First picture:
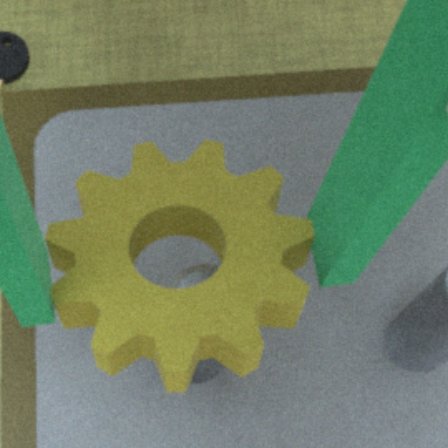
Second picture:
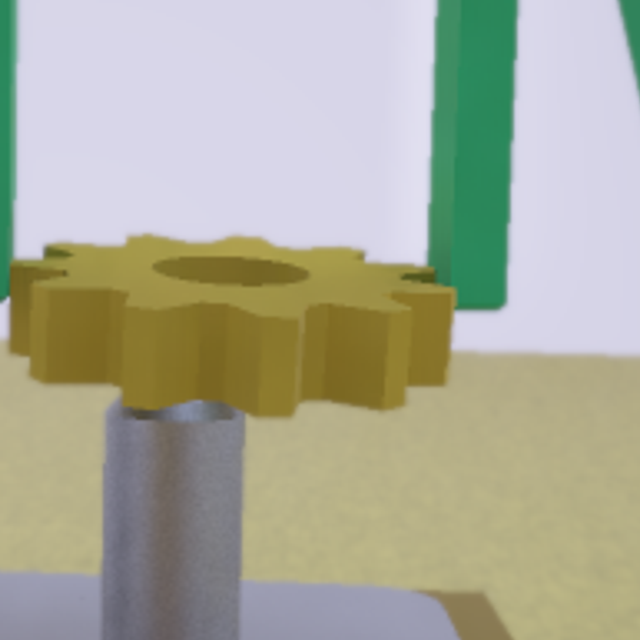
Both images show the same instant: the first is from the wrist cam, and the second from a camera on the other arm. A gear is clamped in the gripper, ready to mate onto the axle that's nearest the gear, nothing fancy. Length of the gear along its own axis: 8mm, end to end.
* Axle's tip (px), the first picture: [206, 297]
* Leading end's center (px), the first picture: [177, 274]
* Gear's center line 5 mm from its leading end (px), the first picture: [177, 257]
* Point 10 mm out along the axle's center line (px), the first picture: [212, 273]
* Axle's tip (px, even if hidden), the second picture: [175, 394]
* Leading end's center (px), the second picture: [225, 359]
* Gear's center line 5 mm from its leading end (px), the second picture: [228, 304]
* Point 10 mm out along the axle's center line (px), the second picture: [177, 285]
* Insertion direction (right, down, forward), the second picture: [-0.01, 1.00, 0.10]
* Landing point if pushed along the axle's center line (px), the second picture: [224, 399]
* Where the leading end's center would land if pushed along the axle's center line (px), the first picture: [176, 282]

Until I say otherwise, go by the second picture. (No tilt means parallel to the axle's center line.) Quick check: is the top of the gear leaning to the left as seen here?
No.

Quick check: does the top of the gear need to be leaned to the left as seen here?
Yes.

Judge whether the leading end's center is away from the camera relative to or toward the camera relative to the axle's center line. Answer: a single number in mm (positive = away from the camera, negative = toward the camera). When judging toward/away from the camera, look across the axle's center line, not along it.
-2.9

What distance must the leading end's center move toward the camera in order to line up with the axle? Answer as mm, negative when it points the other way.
-2.9

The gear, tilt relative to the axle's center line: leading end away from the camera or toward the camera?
Away

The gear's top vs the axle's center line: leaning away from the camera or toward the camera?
Toward

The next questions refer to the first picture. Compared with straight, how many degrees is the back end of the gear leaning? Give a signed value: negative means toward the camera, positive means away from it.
+7.4°

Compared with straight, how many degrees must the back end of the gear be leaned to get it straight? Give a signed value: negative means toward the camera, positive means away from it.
-7.4°
